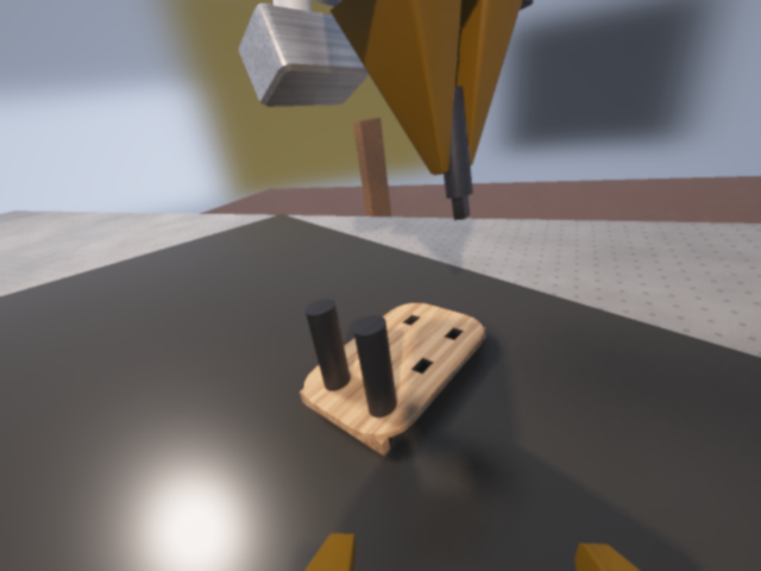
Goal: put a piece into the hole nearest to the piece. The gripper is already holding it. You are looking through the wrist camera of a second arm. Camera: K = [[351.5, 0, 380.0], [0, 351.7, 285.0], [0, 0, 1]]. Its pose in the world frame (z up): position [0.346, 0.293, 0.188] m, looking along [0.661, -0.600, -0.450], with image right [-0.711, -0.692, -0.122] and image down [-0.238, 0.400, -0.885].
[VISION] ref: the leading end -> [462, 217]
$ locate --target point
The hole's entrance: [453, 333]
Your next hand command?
Swing the piece's back end 5.0° right and 6.4° closer to the camera, pivoting on its leading end. Turn it 13.7° clockwise, as seen from its back end. Shift the piece 4.2 mm left and 2.3 mm farther from the camera. Then guide it straight in.

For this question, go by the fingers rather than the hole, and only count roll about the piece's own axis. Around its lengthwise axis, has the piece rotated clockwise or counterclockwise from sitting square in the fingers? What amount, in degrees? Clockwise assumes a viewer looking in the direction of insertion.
Can't tell exactly from this view: probably between 9.0° counterclockwise and 37.0° counterclockwise. A closer look or another angle would help.

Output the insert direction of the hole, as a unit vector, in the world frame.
[0.00, 0.00, -1.00]

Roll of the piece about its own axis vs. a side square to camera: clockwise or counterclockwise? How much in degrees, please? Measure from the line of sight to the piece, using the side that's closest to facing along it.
Can't tell exactly from this view: probably between 41.0° clockwise and 13.0° clockwise. A closer look or another angle would help.

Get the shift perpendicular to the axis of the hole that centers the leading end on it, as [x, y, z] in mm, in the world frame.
[4.8, 0.5, 0.0]
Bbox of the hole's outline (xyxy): [444, 327, 463, 340]
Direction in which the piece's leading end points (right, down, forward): [0.19, 0.93, 0.33]
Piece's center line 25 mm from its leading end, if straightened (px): [460, 142]
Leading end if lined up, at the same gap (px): [449, 216]
